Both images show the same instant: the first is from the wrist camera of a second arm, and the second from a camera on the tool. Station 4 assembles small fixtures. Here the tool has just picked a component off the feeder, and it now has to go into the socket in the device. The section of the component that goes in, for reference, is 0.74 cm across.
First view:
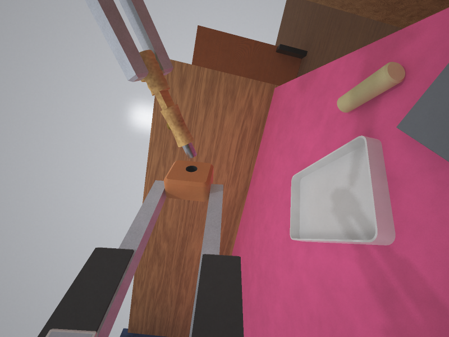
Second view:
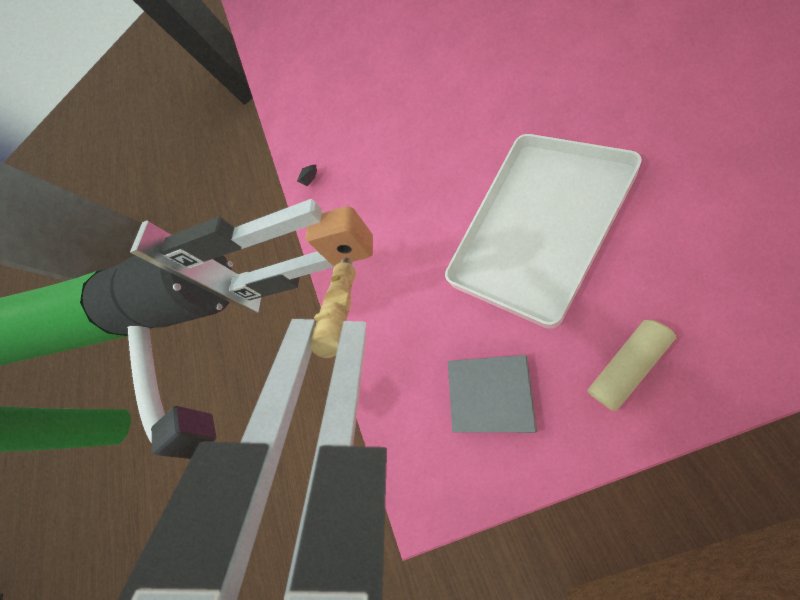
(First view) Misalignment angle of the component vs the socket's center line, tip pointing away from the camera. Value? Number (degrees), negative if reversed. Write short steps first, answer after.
If it were straight, the component would be seen about 60° from end-on
It's seen about 77° from end-on
Its back end leans 77 - 60 = 17° further from the camera, so its tip points nearer to the camera
=> -17

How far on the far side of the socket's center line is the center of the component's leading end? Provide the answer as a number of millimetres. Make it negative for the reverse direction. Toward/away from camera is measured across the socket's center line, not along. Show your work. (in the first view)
The first view: tip at [192, 156], socket at [191, 168]
The second view: tip at [347, 263], socket at [344, 249]
Let g be the gap along the axis, d the offset away from the first view's camera, and s the offset to the right in the first view
s ≈ 1.3 mm
In the first view it looks 9.2 mm out along the axis: 0.83 g + 0.55 d = 9.2
In the second view it looks 7.8 mm out along the axis: 0.82 g - 0.42 d + 0.4 s = 7.8
Solving: g = 9.8 mm, d = 1.9 mm
=> 1.9

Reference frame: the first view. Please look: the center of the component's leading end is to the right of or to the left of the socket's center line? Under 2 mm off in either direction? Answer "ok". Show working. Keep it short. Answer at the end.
Tip at [192, 156], socket at [191, 168]
Gap along the axis ≈ 9.9 mm
Pushed straight in, it lands at [193, 167]
Its miss has a component of 1.7 px to the right
Scale that way ≈ 1.3 px/mm
Offset = 1.7 / 1.3 = 1.3 mm
=> ok

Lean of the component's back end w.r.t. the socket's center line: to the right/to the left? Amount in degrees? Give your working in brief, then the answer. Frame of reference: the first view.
Tip at [192, 156]
50 mm back along its center line: [160, 90]
If it were straight, that would be at [190, 85]
The difference has a component of 31.4 px to the left
At about 1.61 px/mm, that's 31.4 / 1.61 = 19.5 mm
Its back end leans asin(19.5 / 50) = 23° that way, so its tip points to the right
=> left, 23°
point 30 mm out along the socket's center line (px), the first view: [189, 132]
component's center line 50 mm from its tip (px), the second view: [333, 314]
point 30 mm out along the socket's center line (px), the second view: [341, 293]
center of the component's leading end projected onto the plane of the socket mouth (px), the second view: [347, 249]

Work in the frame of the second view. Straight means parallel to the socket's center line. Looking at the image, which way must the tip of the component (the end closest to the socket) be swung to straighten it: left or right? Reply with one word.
left

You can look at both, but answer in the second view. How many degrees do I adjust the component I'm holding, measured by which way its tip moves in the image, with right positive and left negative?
-6°
